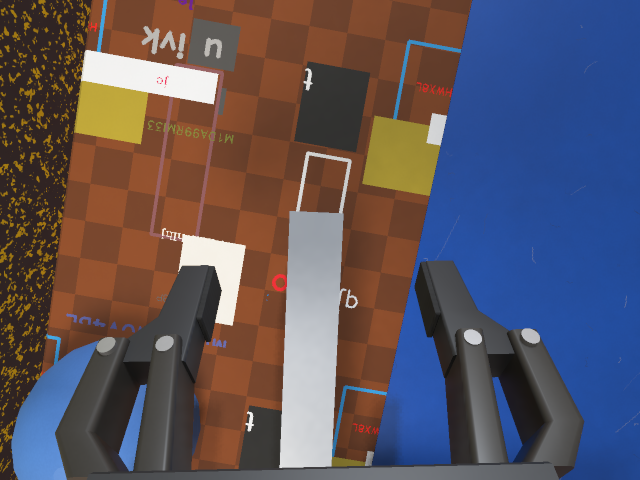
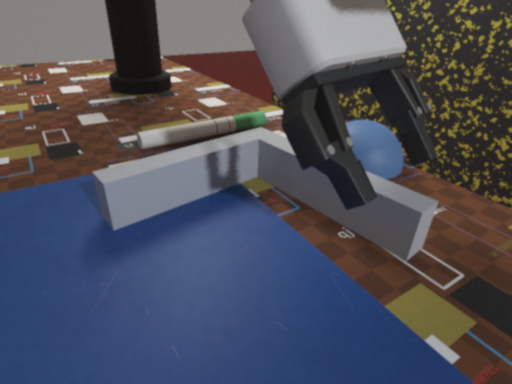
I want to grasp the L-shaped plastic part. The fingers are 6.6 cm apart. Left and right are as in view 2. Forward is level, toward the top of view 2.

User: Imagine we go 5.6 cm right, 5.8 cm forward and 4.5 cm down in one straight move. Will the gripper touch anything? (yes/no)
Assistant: yes
